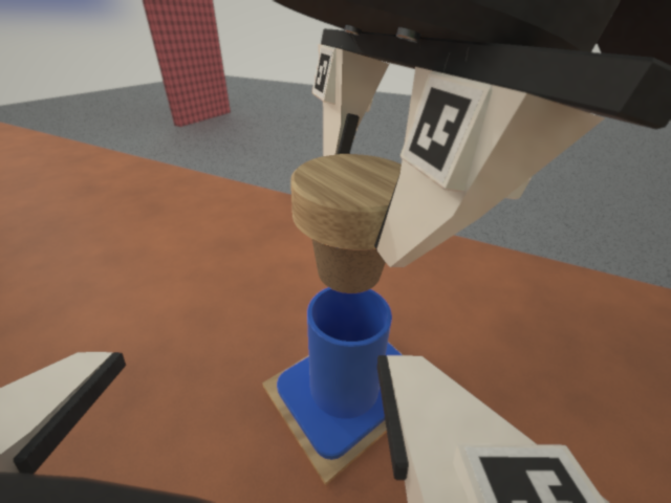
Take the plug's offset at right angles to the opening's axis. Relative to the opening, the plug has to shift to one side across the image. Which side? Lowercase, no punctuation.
right
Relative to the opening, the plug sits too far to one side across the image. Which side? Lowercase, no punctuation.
left
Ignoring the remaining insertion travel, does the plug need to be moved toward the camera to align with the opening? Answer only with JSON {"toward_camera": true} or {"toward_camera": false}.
{"toward_camera": true}
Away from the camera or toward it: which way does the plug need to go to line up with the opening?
toward
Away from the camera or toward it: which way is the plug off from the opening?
away
